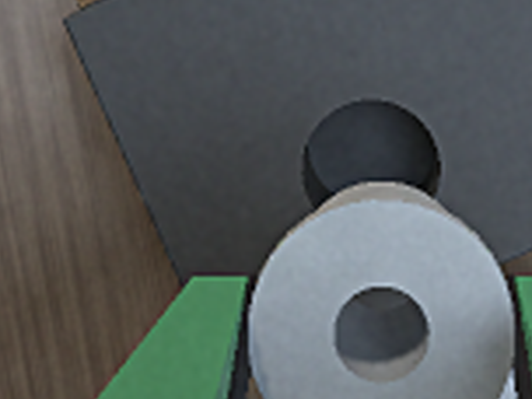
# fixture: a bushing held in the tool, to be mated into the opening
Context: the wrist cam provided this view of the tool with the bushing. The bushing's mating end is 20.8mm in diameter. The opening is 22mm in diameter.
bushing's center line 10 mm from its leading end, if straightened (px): x=381, y=301
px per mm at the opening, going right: 6.3
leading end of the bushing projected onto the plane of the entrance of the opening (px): x=381, y=164
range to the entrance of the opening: 19.5 cm
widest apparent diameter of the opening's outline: 139 px
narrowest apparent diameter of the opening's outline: 138 px
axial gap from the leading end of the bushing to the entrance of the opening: 44 mm
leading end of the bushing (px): x=381, y=268
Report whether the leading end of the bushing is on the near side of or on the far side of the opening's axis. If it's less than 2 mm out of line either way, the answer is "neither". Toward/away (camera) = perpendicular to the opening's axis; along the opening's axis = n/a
neither
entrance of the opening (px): x=371, y=169
